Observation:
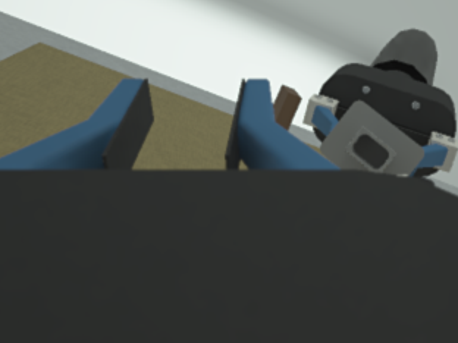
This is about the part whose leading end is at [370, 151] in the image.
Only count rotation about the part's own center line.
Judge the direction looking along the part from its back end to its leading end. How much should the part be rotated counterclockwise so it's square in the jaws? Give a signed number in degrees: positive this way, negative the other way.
-20

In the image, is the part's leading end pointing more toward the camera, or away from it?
toward

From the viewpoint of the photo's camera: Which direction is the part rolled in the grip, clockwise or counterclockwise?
clockwise
